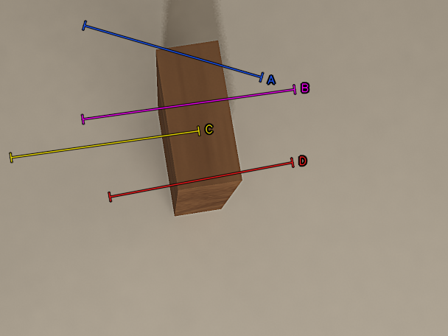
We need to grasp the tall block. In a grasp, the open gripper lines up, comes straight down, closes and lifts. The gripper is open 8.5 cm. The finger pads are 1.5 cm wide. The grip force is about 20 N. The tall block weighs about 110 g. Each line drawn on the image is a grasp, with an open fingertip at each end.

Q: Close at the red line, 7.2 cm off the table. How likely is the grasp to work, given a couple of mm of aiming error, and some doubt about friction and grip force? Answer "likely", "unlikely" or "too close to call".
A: likely
